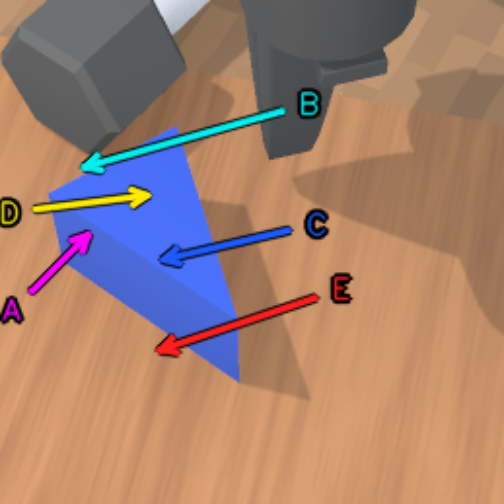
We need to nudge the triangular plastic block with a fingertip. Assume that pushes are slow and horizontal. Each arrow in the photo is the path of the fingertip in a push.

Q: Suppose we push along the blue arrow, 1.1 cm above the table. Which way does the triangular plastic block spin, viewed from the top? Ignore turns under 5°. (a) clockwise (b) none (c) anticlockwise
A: b
